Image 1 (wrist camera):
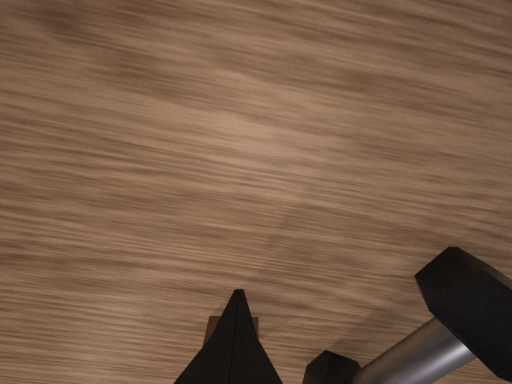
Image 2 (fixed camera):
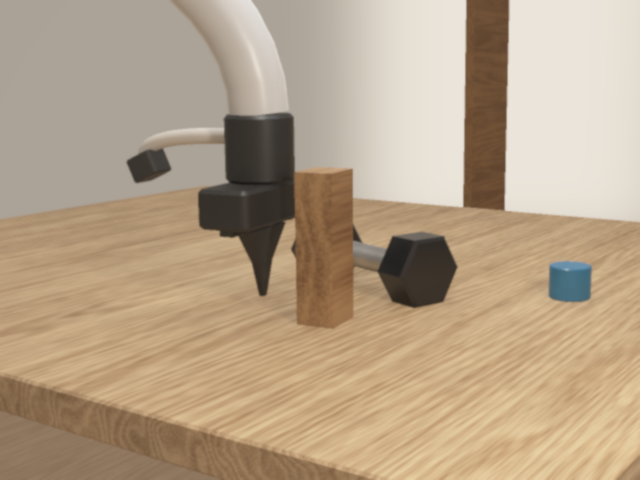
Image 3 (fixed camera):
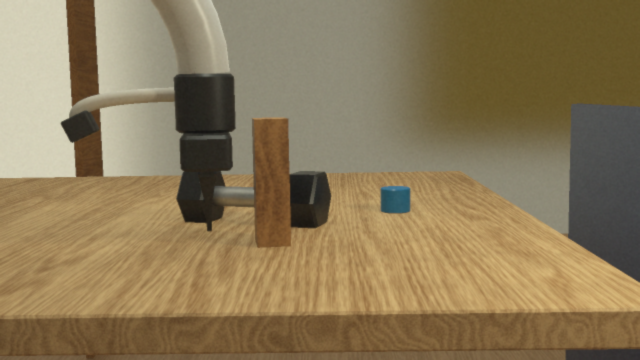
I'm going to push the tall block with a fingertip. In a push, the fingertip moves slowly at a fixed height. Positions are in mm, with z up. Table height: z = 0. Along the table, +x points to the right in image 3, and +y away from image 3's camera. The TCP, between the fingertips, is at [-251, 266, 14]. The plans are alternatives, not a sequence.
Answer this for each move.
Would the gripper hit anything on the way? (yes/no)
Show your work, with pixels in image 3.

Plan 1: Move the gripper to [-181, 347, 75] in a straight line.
Path of the gripper's tip: [209, 231] to [280, 163]
Height above the table: 14 mm to 75 mm
After 28 mm, the body of the gripper hits the tall block at [252, 118].
Answer: yes

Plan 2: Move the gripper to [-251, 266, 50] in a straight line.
Path of the gripper's tip: [209, 231] to [208, 196]
Height above the table: 14 mm to 50 mm
Nothing is in the way.
Answer: no
